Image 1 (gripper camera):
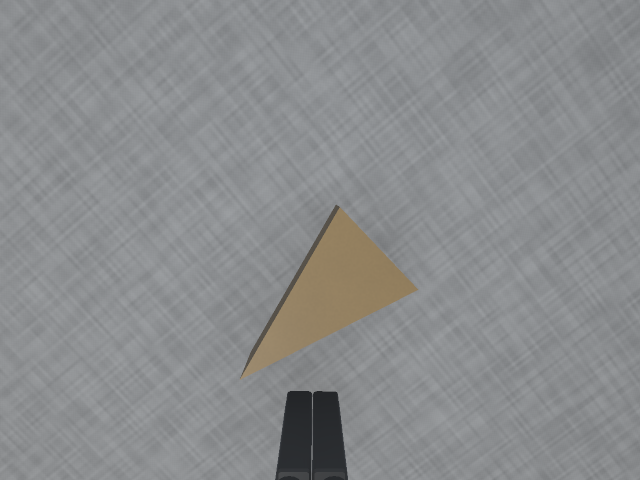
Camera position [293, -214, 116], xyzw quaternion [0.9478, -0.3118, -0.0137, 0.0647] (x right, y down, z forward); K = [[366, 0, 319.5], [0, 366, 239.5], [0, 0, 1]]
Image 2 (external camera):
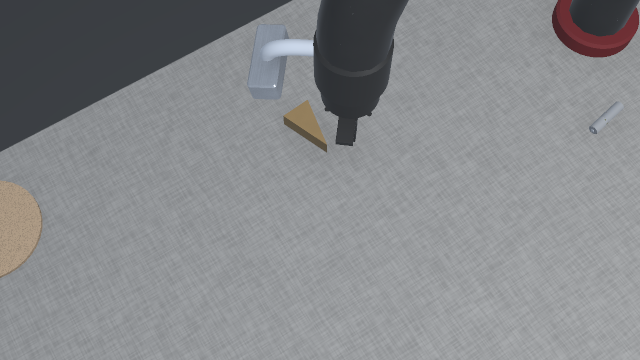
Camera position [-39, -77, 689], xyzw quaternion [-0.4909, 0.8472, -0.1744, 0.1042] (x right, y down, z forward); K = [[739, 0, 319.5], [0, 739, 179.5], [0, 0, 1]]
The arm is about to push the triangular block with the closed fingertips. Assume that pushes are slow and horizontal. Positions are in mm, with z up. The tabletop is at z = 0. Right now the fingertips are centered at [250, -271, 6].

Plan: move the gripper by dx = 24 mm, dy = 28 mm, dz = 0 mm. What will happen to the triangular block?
It slides, and turns clockwise by about 30° (seen from above).

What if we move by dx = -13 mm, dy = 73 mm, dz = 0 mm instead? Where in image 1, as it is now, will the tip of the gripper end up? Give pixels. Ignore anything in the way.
[135, 261]

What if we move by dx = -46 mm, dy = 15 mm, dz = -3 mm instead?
[175, 455]
